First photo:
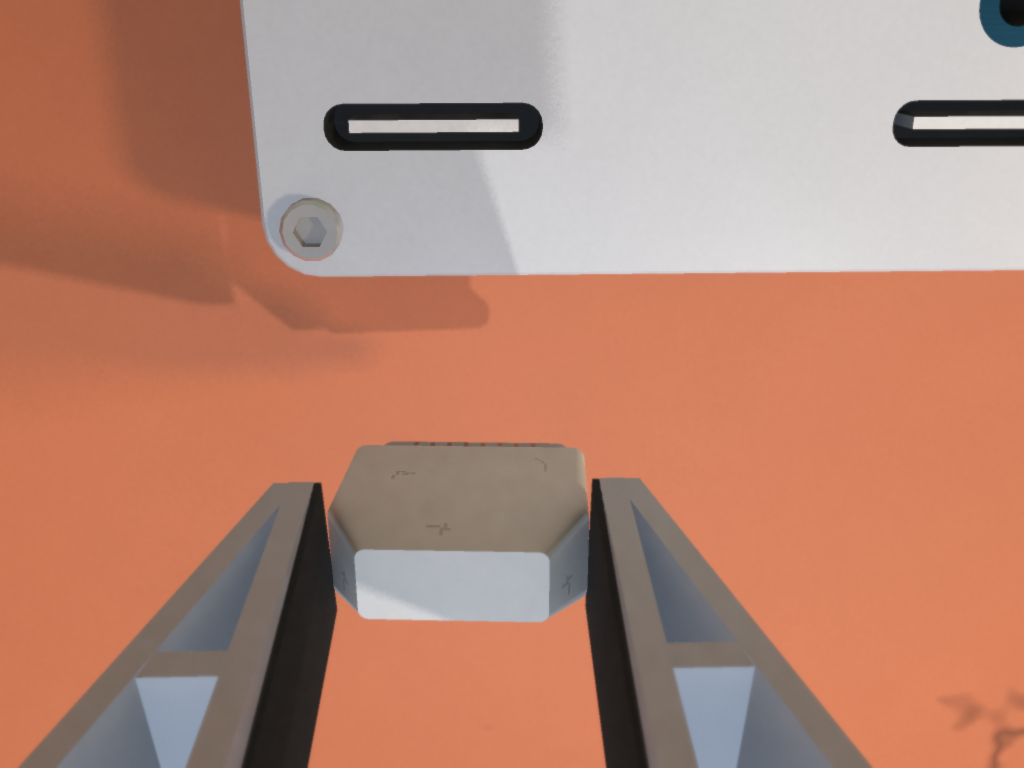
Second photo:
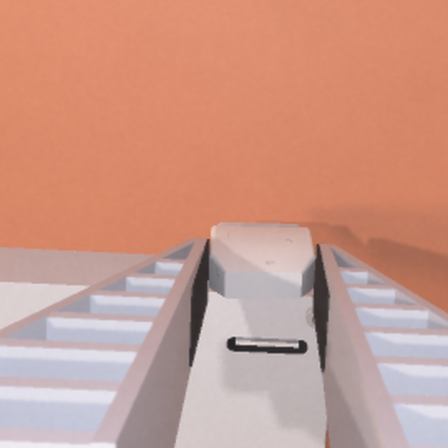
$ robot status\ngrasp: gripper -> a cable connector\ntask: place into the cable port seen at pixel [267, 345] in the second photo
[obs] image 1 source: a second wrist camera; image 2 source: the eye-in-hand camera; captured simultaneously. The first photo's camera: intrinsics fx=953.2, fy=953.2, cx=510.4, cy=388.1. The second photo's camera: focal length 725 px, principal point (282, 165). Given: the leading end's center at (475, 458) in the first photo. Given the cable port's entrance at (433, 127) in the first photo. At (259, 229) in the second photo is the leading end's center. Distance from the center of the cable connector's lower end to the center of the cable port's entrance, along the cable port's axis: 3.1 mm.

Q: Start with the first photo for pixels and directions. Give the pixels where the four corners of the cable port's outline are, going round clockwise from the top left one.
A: (322, 103), (542, 102), (541, 149), (326, 151)

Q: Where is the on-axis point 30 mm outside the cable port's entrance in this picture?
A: (412, 171)

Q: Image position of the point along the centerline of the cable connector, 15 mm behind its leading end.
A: (464, 519)

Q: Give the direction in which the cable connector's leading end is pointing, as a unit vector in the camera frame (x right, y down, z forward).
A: [0.04, -0.34, 0.94]

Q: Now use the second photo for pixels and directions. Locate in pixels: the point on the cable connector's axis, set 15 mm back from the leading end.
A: (261, 258)

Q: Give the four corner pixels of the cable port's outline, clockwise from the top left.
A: (226, 336), (308, 340), (307, 354), (226, 351)

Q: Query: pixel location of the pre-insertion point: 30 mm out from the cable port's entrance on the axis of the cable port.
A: (264, 417)

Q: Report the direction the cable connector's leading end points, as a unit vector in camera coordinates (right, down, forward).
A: [-0.06, -0.37, 0.93]

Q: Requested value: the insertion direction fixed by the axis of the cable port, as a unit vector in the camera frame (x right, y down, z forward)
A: [0.00, -0.34, 0.94]

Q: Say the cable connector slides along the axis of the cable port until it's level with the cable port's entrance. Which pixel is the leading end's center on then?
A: (259, 224)

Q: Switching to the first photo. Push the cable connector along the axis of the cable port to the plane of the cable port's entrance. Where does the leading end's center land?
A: (475, 446)

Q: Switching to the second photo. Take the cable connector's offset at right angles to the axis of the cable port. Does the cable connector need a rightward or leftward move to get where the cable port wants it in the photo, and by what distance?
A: Rightward, 4 mm

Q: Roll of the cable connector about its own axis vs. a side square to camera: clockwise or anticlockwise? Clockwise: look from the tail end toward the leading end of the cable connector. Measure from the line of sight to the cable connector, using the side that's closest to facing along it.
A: Clockwise

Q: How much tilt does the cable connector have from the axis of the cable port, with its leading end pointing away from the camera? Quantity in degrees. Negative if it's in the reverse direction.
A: -1.5

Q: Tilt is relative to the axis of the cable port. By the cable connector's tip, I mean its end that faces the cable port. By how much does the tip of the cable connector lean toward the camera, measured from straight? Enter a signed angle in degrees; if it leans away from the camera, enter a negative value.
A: 1.5°

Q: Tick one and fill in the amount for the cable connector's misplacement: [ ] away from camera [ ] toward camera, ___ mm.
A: Toward camera, 37 mm

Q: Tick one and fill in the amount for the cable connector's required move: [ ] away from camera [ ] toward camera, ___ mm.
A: Away from camera, 37 mm

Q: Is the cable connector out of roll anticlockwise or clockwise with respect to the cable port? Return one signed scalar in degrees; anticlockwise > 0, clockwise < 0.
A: 0.0

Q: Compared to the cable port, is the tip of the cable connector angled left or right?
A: Left.

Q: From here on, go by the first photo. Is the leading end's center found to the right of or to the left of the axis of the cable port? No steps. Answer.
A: Right

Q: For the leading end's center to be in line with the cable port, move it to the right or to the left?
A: Left
